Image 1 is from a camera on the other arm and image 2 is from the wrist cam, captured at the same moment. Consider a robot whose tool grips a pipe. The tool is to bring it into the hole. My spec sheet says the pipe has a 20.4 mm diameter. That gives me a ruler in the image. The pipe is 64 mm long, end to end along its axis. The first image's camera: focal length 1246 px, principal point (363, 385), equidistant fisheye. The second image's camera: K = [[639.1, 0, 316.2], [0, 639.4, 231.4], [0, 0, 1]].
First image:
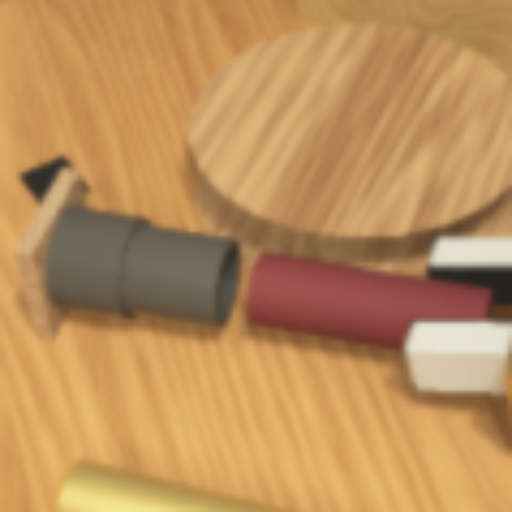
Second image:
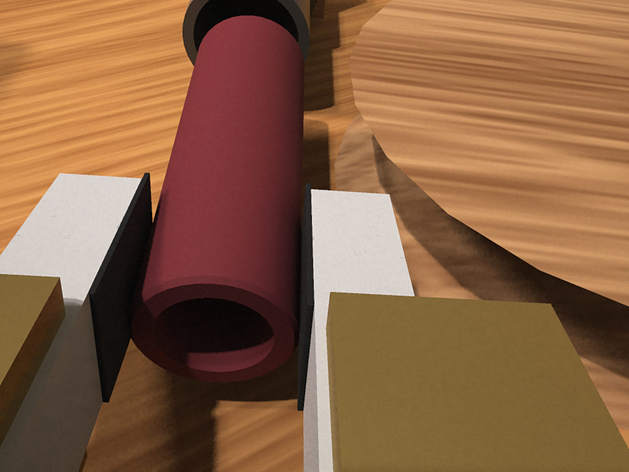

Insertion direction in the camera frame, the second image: [0.00, -0.70, 0.72]
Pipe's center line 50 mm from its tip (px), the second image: (225, 255)
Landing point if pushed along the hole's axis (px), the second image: (253, 46)
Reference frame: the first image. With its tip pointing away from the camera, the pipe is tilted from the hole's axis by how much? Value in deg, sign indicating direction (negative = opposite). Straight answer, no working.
0
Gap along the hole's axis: 7.7 mm
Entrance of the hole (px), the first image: (228, 283)
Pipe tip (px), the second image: (251, 66)
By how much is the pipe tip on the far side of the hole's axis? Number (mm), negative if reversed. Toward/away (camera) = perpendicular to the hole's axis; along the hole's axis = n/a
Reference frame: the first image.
2.0
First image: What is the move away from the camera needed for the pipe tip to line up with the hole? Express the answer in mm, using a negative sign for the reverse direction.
-2.0
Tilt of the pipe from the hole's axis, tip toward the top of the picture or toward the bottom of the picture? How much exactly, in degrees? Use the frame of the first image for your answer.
0°
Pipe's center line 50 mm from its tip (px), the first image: (436, 318)
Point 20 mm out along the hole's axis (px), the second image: (237, 95)
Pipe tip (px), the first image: (257, 287)
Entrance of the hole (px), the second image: (246, 40)
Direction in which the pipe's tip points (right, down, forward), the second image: [0.00, -0.69, 0.72]
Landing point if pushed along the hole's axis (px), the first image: (230, 283)
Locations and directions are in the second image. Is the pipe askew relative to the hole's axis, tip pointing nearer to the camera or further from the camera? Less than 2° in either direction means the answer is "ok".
ok
